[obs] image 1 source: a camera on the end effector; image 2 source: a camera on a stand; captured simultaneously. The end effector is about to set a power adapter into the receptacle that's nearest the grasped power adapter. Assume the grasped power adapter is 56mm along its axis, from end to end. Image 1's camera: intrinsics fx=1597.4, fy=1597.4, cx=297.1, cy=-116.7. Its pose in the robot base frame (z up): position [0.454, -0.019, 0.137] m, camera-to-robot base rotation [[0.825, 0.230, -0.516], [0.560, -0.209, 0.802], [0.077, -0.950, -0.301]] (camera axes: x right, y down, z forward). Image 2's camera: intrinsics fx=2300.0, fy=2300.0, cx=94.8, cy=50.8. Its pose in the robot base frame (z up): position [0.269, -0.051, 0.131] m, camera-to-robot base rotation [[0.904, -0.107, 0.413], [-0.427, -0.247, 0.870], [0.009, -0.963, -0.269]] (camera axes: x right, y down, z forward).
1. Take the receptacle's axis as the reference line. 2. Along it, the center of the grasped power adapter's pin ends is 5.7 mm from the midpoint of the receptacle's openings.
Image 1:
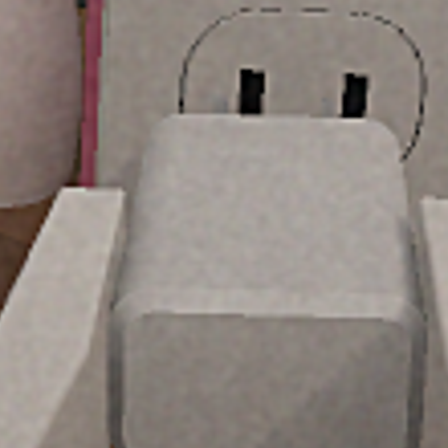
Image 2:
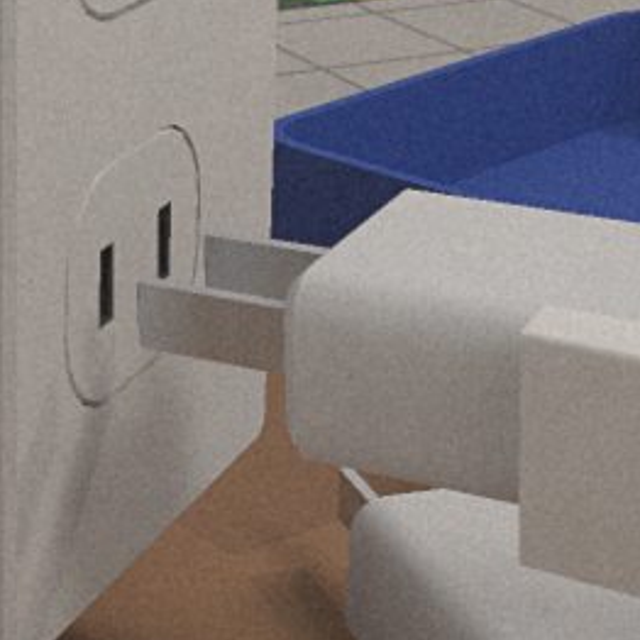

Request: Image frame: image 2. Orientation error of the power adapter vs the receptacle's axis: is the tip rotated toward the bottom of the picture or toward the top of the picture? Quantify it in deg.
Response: 0 degrees
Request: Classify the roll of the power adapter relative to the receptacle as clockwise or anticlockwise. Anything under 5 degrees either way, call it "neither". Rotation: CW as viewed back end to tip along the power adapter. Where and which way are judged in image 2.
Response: neither
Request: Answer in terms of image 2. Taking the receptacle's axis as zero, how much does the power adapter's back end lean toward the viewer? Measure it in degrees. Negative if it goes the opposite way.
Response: +5
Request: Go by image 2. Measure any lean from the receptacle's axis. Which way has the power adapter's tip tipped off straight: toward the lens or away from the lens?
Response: Away from the lens, by 5°.
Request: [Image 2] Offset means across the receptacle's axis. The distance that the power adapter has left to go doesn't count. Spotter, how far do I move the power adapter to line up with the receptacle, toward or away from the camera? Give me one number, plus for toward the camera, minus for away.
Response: -4 mm
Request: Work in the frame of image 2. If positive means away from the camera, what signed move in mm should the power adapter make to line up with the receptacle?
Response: +4 mm
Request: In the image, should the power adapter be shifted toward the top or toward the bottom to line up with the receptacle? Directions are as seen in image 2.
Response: Toward the top
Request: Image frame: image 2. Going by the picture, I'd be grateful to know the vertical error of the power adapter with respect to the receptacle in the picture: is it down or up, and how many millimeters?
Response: Down, 1 mm
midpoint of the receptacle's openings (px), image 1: (302, 101)
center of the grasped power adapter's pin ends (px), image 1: (274, 120)
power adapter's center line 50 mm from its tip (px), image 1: (267, 351)
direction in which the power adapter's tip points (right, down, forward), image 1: [0.00, -0.27, 0.96]
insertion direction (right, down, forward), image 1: [-0.07, -0.31, 0.95]
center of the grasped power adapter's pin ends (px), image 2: (173, 286)
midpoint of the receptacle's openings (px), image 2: (136, 263)
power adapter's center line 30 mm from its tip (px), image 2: (480, 341)
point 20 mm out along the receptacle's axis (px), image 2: (334, 300)
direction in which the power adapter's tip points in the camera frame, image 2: [-0.86, -0.11, 0.50]
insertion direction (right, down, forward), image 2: [-0.90, -0.13, 0.43]
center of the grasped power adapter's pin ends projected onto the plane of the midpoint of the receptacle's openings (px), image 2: (118, 275)
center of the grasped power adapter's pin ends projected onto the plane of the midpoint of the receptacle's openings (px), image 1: (271, 99)
